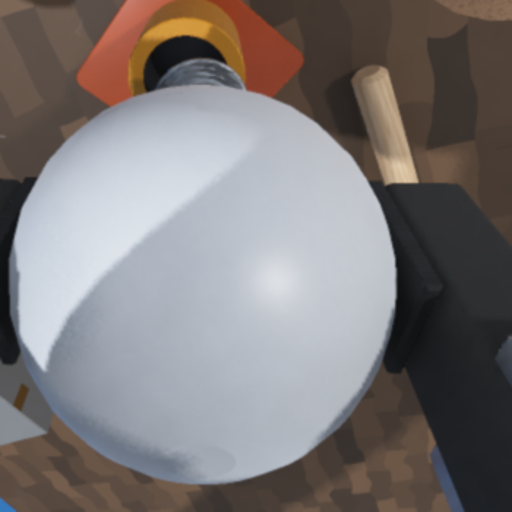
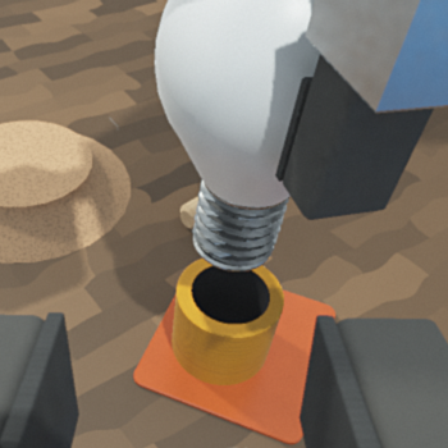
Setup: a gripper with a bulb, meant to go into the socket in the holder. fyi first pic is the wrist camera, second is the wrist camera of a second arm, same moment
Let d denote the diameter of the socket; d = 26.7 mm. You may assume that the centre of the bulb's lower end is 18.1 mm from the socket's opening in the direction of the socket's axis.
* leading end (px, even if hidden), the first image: [201, 102]
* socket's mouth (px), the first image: [186, 78]
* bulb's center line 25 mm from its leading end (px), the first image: [200, 150]
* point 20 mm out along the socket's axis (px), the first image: [182, 105]
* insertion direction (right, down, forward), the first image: [0.05, -0.53, 0.85]
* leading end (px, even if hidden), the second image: [232, 244]
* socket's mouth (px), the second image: [230, 292]
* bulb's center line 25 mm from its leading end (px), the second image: [246, 179]
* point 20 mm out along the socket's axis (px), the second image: [239, 251]
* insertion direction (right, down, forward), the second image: [-0.05, 0.63, 0.77]
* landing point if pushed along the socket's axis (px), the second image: [224, 281]
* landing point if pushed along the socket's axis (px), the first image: [202, 78]

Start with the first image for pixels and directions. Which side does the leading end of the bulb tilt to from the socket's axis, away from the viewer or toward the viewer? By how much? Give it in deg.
1.8 degrees toward

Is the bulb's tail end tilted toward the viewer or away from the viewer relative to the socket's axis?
away

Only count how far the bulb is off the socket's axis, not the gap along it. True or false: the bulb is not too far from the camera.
True

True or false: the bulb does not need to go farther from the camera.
False

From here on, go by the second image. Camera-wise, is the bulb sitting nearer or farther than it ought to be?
farther
